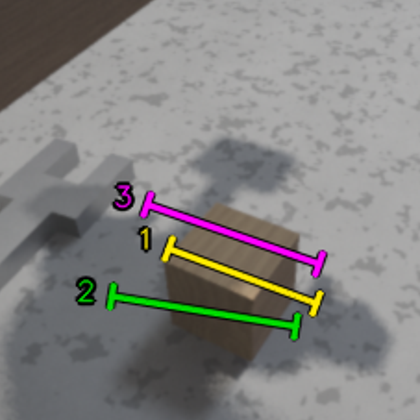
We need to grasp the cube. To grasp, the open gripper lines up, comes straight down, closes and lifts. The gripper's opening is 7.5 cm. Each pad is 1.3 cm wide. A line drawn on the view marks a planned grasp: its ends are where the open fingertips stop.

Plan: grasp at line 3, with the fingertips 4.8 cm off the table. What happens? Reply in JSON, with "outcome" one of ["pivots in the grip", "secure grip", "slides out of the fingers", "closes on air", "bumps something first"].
{"outcome": "closes on air"}
